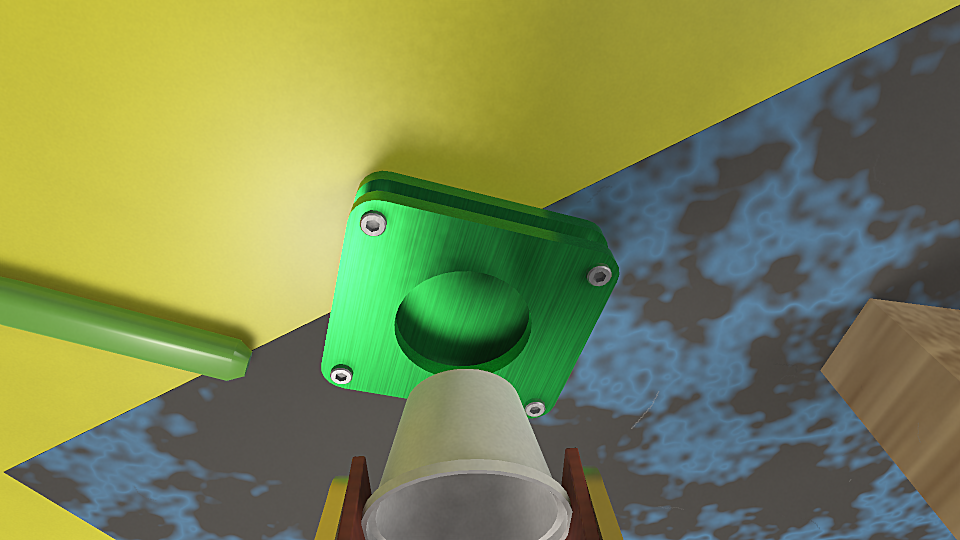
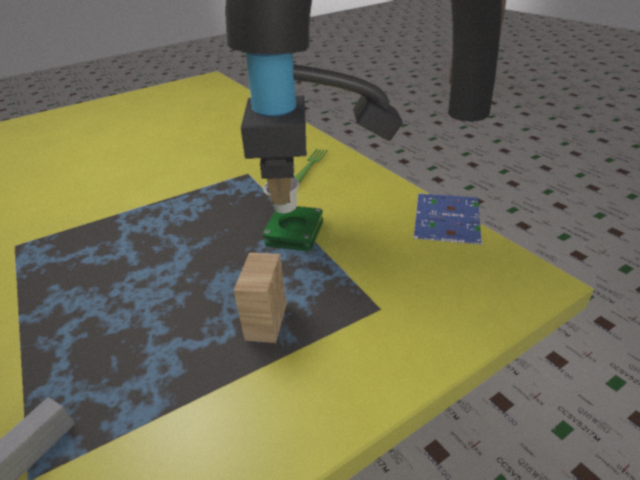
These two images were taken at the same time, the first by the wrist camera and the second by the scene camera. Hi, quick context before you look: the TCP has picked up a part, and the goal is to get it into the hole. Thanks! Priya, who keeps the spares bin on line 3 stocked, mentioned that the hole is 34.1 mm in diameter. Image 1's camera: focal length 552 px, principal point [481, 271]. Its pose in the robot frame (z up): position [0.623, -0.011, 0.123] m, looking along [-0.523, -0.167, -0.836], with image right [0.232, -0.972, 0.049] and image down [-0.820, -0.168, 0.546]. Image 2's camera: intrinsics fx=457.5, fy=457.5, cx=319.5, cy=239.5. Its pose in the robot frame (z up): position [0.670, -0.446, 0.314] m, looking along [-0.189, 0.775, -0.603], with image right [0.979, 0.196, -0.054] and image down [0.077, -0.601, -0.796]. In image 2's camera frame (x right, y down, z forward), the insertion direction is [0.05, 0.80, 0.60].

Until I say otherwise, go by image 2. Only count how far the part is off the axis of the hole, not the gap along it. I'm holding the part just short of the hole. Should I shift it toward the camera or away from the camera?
I should shift it toward the camera.

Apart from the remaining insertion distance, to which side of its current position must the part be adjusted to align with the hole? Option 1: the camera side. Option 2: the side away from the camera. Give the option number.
1

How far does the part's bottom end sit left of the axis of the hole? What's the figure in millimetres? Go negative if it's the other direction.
+6.0

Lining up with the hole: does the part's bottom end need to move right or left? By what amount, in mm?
right, 6.0 mm
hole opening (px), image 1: [463, 328]
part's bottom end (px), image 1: [463, 407]
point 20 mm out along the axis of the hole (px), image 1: [465, 386]
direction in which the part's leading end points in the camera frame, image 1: [-0.06, -0.62, 0.78]
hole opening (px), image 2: [292, 221]
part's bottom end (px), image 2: [285, 206]
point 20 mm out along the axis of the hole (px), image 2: [291, 206]
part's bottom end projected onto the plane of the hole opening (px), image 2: [287, 221]
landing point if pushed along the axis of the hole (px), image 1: [461, 347]

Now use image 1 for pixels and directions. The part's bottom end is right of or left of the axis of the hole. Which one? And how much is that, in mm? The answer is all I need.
left, 0.6 mm

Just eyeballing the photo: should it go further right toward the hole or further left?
It should go further right.
